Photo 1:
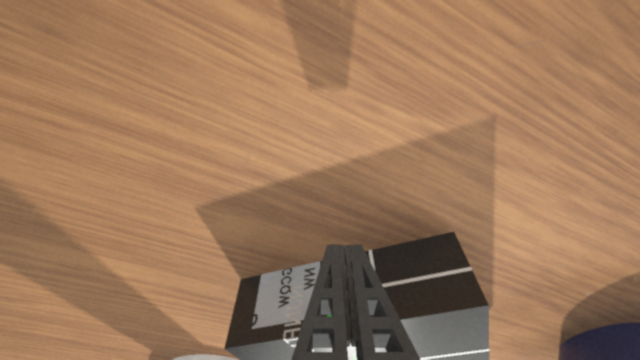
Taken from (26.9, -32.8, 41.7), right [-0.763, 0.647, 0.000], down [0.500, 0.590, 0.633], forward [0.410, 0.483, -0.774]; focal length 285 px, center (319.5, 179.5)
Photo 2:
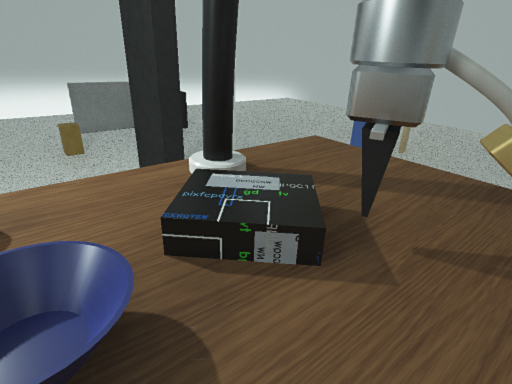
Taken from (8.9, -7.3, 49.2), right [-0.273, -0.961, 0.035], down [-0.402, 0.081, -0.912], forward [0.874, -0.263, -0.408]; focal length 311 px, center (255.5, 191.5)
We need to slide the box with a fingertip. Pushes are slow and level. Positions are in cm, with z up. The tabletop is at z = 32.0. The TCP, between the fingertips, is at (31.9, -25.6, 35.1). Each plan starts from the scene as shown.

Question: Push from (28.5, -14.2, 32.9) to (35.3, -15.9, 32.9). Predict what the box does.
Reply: It slides, and turns counterclockwise by about 10° (seen from above).

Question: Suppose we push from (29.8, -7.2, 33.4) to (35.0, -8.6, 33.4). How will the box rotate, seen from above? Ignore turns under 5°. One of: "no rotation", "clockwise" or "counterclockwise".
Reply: clockwise

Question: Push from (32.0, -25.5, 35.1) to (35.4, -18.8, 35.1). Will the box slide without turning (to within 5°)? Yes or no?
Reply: Yes

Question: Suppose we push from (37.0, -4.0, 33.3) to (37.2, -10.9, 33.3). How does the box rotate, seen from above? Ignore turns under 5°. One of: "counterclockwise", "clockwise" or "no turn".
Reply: no turn

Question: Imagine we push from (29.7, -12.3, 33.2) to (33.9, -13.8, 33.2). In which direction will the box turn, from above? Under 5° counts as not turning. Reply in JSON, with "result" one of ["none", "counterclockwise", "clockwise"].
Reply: {"result": "none"}

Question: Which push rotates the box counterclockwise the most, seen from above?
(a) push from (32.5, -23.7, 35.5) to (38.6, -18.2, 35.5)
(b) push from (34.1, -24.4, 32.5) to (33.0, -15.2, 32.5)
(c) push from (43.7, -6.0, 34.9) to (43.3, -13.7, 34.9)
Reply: (a)

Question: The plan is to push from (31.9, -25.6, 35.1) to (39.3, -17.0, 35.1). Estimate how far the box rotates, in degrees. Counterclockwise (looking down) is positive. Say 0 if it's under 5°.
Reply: 16

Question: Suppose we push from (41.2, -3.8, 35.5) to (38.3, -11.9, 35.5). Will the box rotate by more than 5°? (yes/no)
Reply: no

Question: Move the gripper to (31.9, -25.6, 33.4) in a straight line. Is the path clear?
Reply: Yes.
